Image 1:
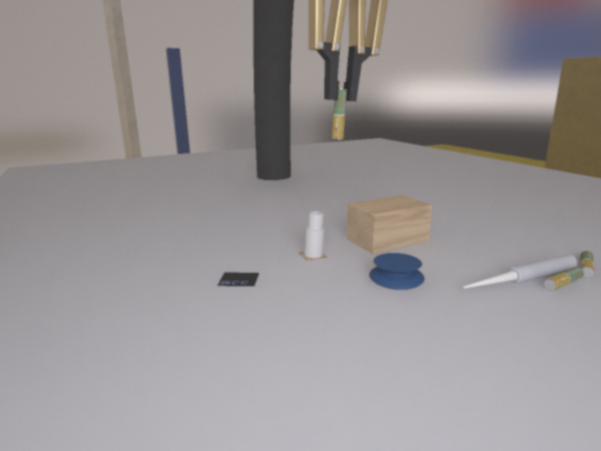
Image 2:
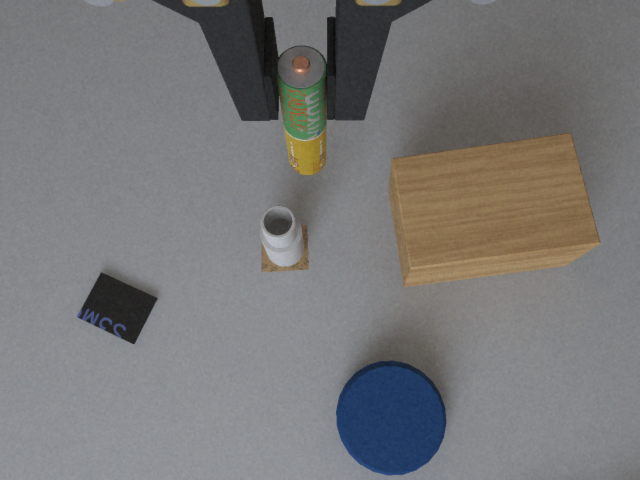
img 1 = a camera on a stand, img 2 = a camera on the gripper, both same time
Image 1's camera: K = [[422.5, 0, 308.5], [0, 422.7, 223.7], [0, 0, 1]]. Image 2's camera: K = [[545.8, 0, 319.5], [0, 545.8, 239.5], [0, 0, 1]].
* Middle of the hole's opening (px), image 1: (316,213)
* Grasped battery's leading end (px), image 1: (337,138)
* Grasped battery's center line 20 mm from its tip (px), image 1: (338,116)
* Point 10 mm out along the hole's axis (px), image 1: (316,203)
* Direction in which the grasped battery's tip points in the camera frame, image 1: [-0.06, 0.96, 0.28]
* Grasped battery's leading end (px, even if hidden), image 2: (307,158)
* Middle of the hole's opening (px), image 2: (278,221)
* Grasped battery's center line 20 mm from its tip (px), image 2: (305,123)
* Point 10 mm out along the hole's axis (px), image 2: (275,213)
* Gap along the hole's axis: 72.0 mm
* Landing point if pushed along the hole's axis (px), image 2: (312,231)
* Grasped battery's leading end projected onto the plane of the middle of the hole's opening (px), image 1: (331,213)
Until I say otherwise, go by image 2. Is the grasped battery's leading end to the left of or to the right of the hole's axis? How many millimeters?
13.3 mm right
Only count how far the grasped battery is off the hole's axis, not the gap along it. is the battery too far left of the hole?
no
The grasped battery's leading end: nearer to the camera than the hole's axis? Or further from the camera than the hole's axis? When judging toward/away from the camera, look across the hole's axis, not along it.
Nearer
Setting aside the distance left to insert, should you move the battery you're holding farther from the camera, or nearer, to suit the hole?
Farther
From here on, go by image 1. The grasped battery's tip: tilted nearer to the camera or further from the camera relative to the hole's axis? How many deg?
0.5° nearer
